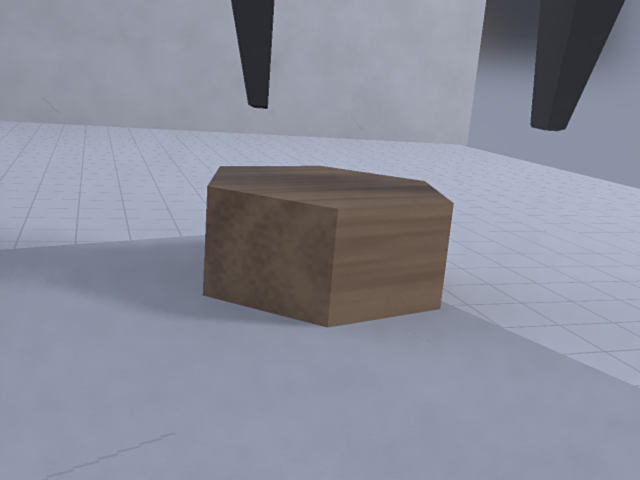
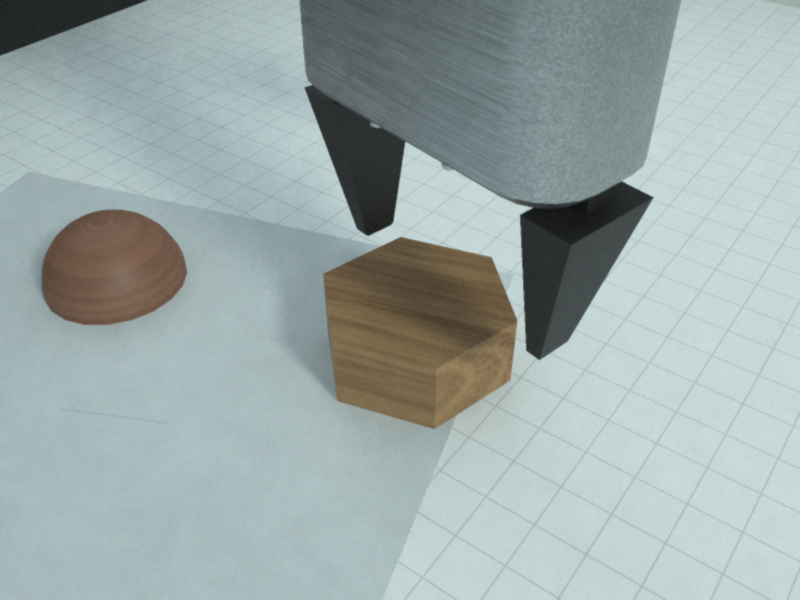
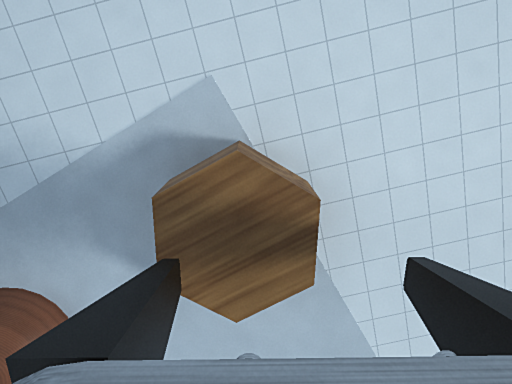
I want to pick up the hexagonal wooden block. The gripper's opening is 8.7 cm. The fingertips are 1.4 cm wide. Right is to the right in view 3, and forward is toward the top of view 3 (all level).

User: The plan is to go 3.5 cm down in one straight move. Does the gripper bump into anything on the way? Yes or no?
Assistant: Yes
